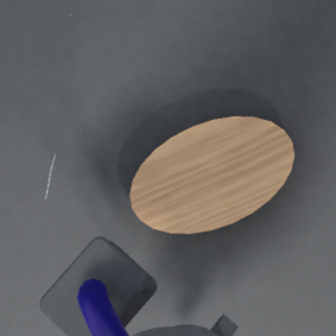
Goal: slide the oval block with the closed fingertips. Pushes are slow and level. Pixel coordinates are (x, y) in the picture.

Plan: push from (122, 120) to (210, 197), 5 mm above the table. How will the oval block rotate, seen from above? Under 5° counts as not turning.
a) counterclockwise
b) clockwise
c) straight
a
